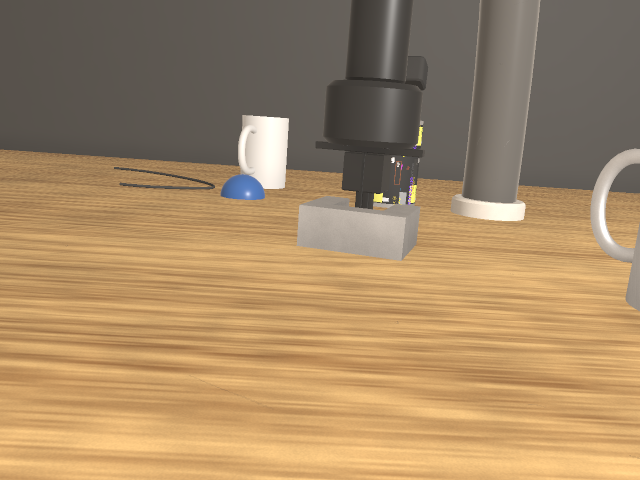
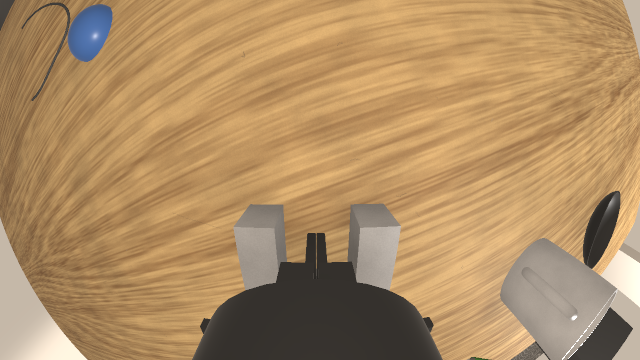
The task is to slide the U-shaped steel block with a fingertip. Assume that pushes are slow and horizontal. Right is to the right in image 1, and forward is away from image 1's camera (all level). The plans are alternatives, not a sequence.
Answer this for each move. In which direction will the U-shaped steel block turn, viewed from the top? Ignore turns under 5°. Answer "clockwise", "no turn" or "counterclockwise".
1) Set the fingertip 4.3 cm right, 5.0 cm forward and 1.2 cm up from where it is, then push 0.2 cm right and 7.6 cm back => clockwise
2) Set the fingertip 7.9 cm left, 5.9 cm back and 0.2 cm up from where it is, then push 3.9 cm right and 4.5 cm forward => clockwise
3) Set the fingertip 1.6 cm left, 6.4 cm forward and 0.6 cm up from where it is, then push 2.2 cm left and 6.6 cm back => counterclockwise
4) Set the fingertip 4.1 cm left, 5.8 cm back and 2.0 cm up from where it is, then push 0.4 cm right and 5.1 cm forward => clockwise
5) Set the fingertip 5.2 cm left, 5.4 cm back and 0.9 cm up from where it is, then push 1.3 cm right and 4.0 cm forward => clockwise
